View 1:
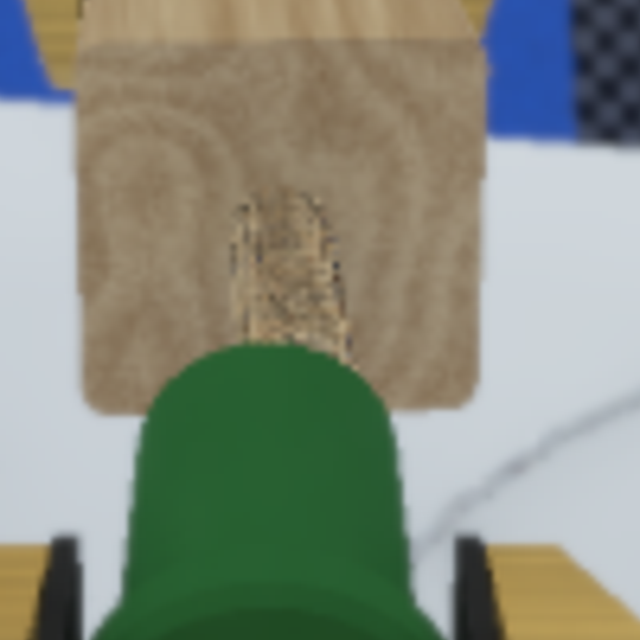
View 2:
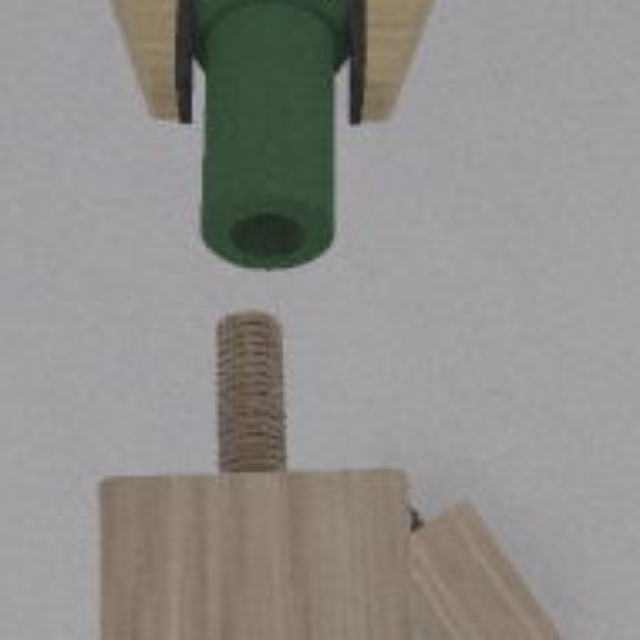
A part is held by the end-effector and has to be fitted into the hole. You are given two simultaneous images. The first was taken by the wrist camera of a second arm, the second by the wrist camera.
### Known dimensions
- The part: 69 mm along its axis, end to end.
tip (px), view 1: (299, 389)
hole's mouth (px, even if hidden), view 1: (267, 457)
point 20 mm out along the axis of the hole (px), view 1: (267, 280)
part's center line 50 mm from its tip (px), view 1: (259, 52)
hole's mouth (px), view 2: (267, 236)
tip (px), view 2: (248, 326)
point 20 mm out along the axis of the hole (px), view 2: (264, 440)
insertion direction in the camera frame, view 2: [0.02, -0.95, 0.30]
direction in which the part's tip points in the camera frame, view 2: [-0.02, -0.95, 0.32]
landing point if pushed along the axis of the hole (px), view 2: (250, 241)
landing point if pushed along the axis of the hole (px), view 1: (301, 473)

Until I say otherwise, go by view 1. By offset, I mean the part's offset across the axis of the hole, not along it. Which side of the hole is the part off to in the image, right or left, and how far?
Right, 2 mm

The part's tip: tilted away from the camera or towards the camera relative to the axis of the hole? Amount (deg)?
away, 1°

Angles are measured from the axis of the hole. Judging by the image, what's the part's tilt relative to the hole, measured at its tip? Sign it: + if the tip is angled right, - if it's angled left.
2°

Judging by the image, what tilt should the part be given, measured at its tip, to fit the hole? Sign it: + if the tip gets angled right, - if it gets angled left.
-2°
